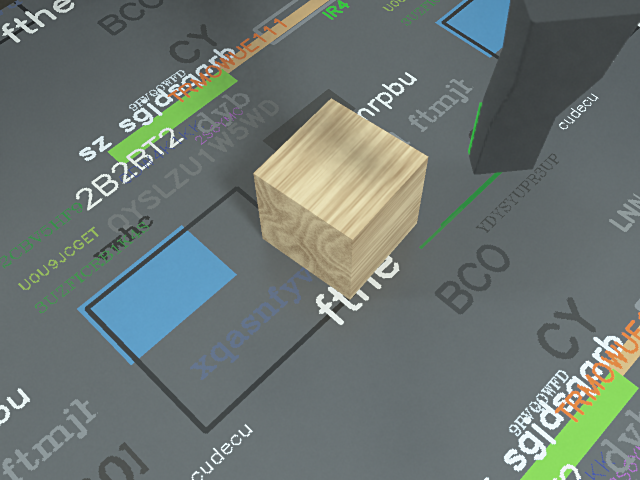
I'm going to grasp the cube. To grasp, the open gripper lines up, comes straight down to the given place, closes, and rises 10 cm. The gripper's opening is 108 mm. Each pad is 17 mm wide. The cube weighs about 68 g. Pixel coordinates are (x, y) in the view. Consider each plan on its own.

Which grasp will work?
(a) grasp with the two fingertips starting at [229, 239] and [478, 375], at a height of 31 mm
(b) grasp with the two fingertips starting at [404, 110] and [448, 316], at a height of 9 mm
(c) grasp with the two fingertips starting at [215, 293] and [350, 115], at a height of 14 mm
(c)
